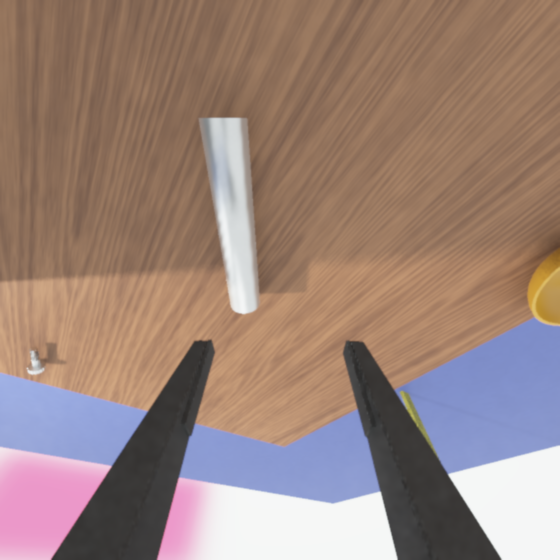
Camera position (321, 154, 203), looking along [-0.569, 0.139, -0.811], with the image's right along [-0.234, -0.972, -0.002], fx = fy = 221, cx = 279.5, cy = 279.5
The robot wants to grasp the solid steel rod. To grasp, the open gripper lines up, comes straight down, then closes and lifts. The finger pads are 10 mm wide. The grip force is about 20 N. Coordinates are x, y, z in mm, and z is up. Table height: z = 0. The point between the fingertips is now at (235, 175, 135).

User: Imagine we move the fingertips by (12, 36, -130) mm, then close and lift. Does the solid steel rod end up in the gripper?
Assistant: Yes

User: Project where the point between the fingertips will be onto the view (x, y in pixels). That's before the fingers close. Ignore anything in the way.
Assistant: (240, 230)
